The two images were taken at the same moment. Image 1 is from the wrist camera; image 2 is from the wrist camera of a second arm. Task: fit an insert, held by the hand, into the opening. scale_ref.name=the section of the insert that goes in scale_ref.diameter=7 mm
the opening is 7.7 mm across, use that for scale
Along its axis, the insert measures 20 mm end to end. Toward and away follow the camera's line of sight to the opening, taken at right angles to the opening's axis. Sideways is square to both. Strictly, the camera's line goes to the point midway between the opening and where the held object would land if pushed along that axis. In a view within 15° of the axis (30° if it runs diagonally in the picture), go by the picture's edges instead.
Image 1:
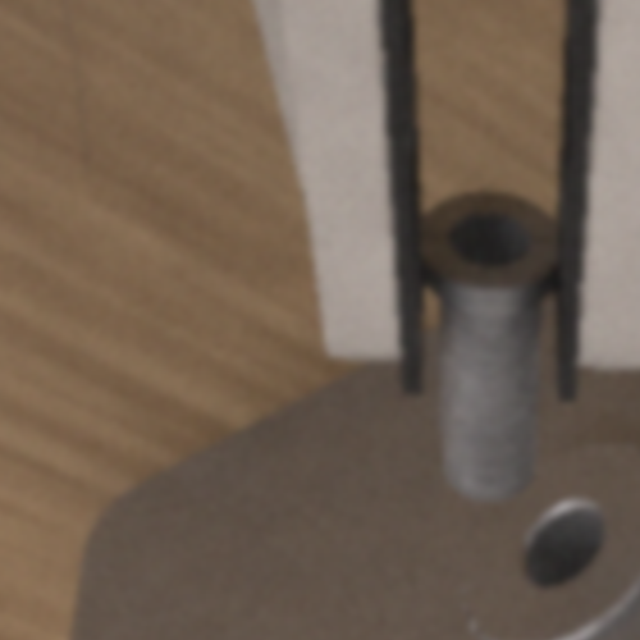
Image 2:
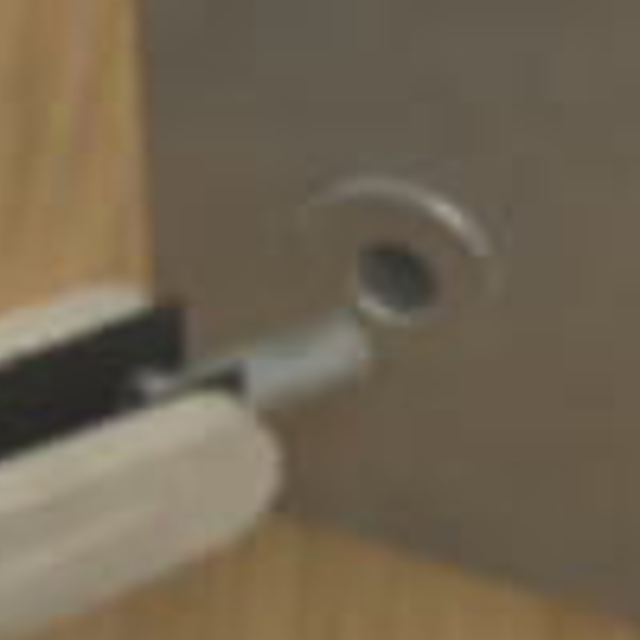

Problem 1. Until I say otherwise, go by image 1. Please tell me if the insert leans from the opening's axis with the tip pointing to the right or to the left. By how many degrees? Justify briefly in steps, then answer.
Tip at (489, 466)
10 mm back along its center line: (489, 360)
If it were straight, that would be at (409, 377)
The difference has a component of 71.0 px to the right
At about 14.4 px/mm, that's 71.0 / 14.4 = 4.9 mm
Its rear end leans asin(4.9 / 10) = 29° that way, so its tip points to the left
So: 29 degrees left
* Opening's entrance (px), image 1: (561, 544)
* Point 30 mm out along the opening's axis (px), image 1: (321, 277)
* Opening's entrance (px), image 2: (394, 282)
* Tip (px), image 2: (348, 347)
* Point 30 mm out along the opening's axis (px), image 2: (250, 494)
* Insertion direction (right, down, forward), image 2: [0.42, -0.63, 0.65]
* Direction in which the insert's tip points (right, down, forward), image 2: [0.86, -0.37, 0.35]
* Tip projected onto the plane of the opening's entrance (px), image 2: (394, 280)
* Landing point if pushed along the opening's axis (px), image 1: (562, 546)
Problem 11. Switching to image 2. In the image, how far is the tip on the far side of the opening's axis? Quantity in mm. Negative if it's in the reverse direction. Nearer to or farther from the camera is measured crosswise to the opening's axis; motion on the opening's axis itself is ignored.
-0.3
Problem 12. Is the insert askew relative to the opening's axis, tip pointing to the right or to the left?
Right
